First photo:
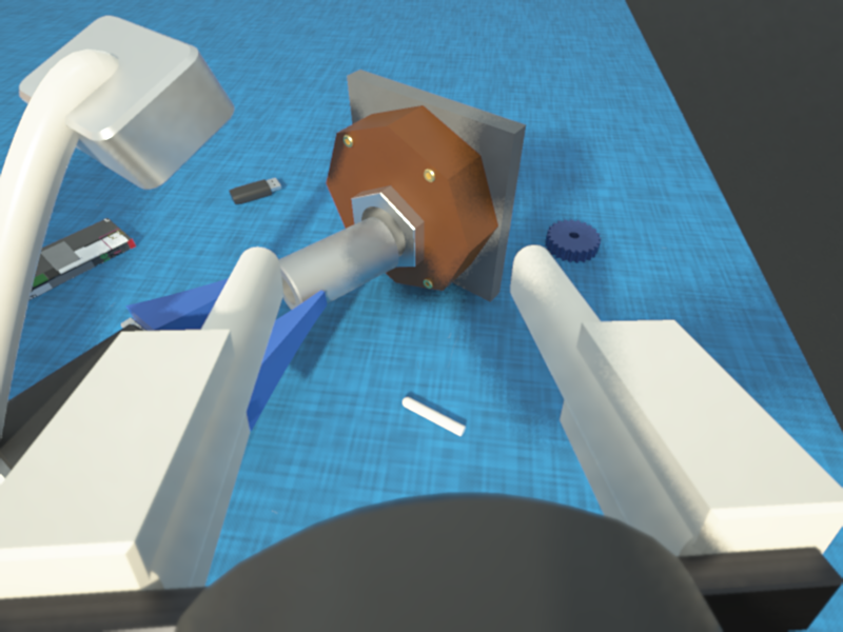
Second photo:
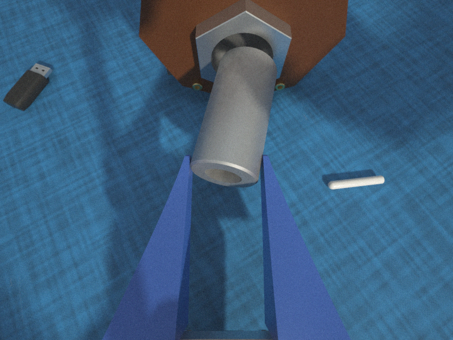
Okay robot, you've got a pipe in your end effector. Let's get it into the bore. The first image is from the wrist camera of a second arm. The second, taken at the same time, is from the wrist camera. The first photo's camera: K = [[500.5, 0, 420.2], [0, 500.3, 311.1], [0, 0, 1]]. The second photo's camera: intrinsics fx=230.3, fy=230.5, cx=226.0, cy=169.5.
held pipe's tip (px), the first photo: (381, 243)
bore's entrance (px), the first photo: (382, 232)
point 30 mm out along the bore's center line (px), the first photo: (347, 259)
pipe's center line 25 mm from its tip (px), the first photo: (346, 260)
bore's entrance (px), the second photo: (241, 60)
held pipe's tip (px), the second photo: (247, 71)
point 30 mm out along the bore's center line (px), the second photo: (243, 106)
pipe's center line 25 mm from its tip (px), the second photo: (239, 108)
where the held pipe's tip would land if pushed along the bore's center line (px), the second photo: (247, 64)
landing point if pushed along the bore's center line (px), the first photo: (387, 238)

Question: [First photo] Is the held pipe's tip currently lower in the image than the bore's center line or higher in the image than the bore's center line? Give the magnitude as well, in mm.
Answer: 4 mm lower

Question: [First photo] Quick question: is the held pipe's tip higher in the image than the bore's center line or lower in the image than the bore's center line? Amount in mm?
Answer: 4 mm lower

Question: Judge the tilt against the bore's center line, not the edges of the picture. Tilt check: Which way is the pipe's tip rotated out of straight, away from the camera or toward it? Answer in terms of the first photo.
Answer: The tip is rotated 8° toward the camera.

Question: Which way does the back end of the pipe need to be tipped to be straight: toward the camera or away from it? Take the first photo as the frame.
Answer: The back end needs to be tipped toward the camera.

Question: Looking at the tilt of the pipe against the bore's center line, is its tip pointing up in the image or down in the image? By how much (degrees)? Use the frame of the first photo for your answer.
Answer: 10 degrees down

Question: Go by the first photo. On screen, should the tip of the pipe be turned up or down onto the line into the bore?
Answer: up

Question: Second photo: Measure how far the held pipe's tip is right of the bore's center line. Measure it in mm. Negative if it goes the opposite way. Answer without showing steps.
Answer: 3

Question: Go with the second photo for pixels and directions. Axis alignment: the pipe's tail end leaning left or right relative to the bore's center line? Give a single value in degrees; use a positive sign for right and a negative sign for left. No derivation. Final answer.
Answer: -12

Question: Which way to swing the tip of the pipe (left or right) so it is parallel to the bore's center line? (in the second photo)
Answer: left
